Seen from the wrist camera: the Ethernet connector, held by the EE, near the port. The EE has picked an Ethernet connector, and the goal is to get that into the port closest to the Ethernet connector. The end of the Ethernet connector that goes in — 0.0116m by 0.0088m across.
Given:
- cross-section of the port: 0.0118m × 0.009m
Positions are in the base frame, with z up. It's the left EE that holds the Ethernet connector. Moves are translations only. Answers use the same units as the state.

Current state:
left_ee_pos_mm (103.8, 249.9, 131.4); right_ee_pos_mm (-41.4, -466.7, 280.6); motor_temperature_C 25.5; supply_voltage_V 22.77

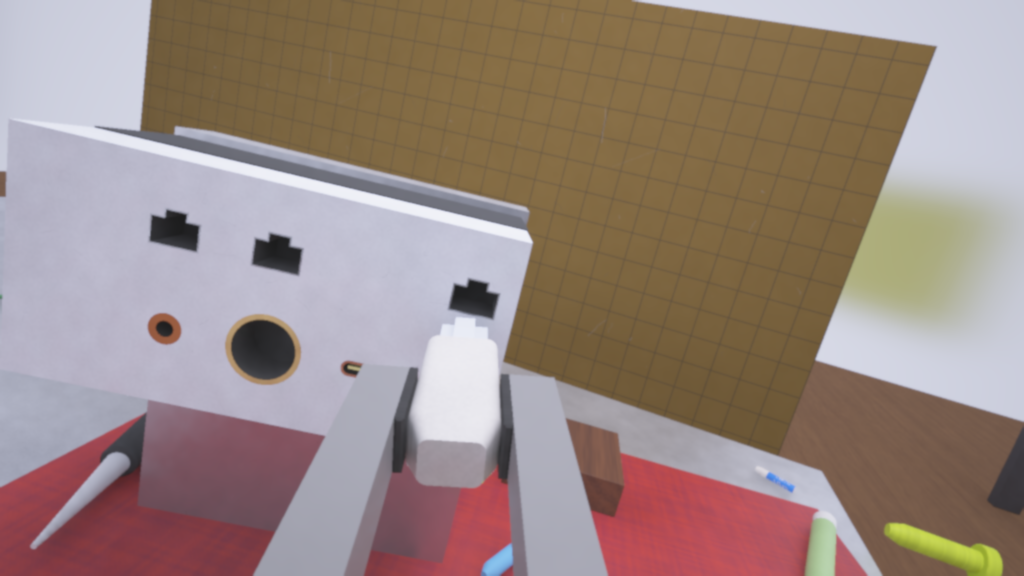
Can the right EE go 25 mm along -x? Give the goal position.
(-66.4, -466.7, 280.6)
